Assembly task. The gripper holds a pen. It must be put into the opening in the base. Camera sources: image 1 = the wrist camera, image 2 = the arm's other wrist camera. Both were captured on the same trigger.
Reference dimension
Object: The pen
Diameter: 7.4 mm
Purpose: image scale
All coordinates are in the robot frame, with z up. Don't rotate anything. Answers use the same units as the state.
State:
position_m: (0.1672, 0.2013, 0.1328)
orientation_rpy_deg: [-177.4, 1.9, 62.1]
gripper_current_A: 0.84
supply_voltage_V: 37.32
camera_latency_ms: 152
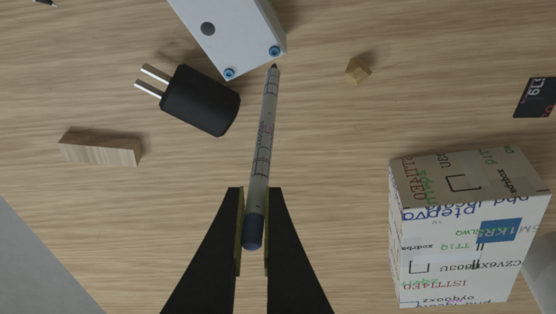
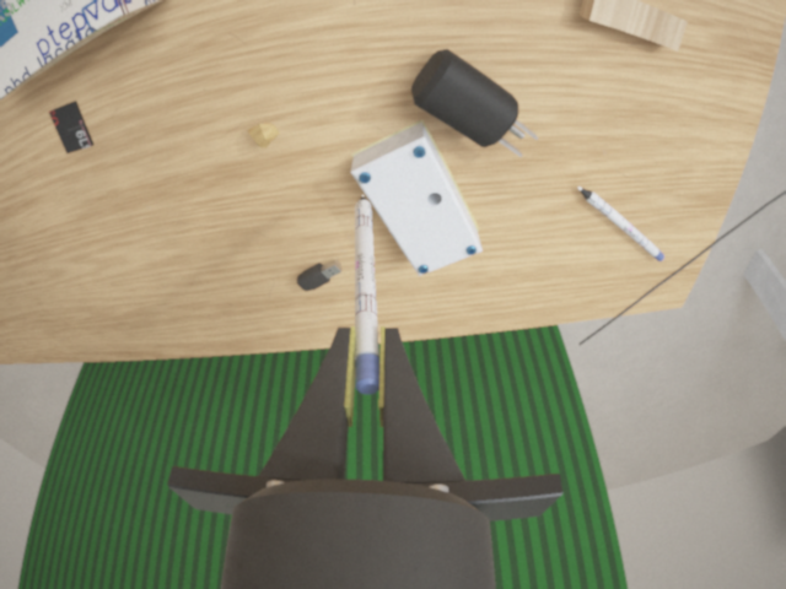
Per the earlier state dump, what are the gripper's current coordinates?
(0.1672, 0.2013, 0.1328)
